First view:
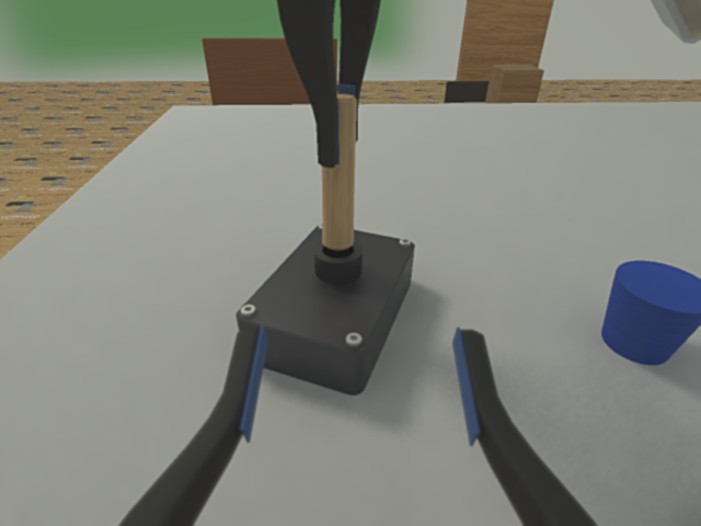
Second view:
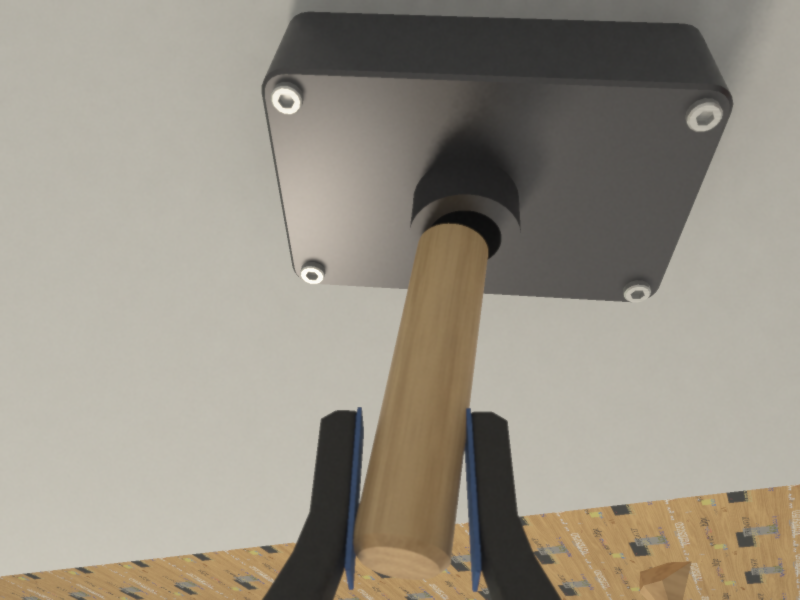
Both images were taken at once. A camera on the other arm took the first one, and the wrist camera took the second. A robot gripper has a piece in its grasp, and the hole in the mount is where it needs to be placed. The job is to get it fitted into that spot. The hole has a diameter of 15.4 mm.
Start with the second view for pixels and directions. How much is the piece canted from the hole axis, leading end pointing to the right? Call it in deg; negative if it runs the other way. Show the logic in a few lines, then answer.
Leading end at (453, 246)
50 mm back along its center line: (416, 460)
If it were straight, that would be at (443, 459)
The difference has a component of 27.1 px to the left
At about 6.32 px/mm, that's 27.1 / 6.32 = 4.3 mm
Its tail end leans asin(4.3 / 50) = 5° that way, so its leading end points to the right
Final answer: 5
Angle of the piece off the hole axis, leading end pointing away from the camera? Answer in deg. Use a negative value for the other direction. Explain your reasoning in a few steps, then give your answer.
If it were straight, the piece would be seen about 42° from end-on
It's seen about 44° from end-on
Its tail end leans 44 - 42 = 2° further from the camera, so its leading end points nearer to the camera
Final answer: -2
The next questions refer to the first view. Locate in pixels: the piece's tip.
(338, 244)
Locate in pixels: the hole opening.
(338, 249)
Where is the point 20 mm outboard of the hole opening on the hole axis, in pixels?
(337, 211)
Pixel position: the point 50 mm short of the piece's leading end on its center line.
(338, 138)
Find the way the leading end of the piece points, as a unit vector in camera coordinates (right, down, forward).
[-0.02, 0.88, 0.48]
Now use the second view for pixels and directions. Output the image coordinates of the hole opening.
(464, 239)
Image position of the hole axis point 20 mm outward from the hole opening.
(462, 309)
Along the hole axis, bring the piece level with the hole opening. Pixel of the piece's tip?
(453, 242)
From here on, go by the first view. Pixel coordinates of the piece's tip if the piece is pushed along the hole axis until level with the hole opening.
(338, 246)
